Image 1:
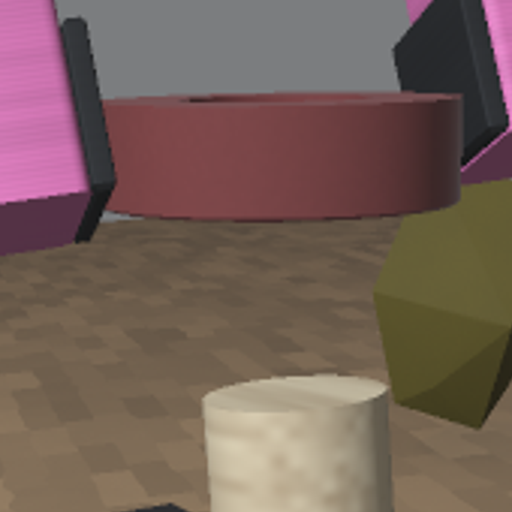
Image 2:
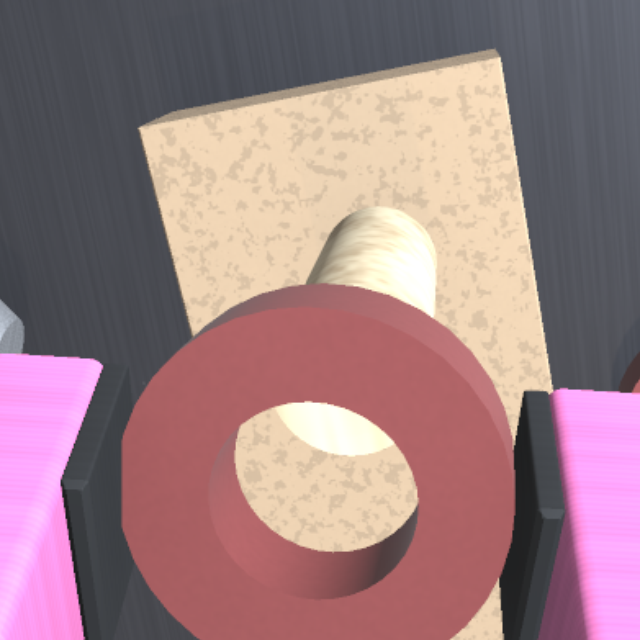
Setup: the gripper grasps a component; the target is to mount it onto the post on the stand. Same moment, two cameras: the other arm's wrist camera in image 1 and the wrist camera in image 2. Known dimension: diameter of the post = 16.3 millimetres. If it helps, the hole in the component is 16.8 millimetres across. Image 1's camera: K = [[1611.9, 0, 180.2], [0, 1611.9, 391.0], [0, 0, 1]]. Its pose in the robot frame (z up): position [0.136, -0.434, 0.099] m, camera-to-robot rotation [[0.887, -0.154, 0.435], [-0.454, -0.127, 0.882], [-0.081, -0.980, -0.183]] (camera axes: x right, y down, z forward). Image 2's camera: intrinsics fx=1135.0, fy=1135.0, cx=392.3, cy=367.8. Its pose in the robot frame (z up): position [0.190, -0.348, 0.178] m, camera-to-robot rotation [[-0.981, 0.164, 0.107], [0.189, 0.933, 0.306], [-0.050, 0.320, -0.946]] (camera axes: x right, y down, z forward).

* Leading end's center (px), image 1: (276, 202)
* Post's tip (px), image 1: (294, 393)
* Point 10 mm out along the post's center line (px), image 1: (286, 280)
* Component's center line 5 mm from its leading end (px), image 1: (276, 144)
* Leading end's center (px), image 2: (330, 463)
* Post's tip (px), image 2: (348, 380)
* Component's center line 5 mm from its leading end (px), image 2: (320, 484)
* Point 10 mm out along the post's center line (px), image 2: (339, 416)
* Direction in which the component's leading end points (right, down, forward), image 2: [0.10, -0.28, 0.96]
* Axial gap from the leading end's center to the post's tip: 17 mm
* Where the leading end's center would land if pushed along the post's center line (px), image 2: (347, 396)
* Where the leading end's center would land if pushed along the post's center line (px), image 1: (289, 389)

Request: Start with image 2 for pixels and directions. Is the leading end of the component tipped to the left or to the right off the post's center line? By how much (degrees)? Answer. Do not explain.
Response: Right, 4°

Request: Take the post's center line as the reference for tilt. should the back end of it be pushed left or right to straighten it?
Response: right

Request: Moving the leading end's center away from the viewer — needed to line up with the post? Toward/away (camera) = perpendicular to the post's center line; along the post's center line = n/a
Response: No

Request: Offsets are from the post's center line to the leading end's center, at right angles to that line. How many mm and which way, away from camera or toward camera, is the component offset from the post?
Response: 2 mm away from the camera.

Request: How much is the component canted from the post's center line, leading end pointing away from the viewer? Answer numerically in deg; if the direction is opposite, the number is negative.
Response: 2

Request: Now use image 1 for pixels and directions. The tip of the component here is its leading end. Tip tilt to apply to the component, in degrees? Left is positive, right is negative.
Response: -4°

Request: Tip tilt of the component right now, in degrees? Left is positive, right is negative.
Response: +4°
